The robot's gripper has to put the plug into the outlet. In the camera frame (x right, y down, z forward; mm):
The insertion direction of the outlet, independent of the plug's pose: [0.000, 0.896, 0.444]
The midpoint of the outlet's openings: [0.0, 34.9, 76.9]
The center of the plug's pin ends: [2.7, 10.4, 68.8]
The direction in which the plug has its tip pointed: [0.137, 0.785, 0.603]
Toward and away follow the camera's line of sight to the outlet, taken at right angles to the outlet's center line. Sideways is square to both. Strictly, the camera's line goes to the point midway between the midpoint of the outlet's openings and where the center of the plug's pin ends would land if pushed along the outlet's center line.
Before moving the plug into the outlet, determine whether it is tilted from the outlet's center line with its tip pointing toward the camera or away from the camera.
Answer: away
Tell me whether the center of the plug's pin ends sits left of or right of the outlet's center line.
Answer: right
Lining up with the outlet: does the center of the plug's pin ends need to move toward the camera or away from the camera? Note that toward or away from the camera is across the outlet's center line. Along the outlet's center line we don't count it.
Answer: toward
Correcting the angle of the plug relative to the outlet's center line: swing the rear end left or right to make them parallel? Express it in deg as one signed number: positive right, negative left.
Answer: 7.6
